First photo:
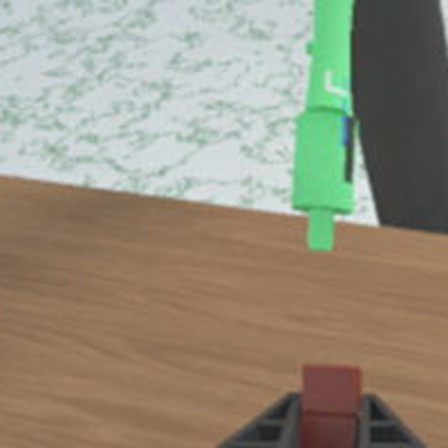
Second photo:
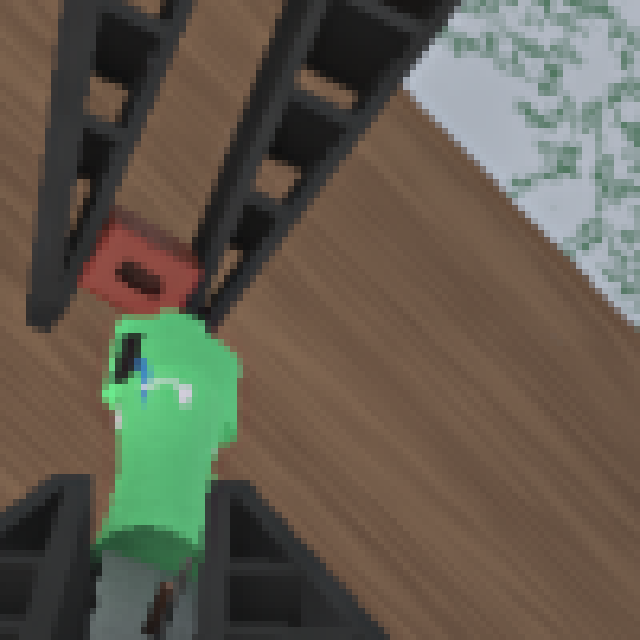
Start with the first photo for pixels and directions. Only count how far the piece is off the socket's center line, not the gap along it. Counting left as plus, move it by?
-3.4 mm

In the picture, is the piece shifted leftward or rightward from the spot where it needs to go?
It's shifted leftward.

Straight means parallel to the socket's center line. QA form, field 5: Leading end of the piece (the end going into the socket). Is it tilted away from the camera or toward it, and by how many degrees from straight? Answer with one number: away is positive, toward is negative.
-11°
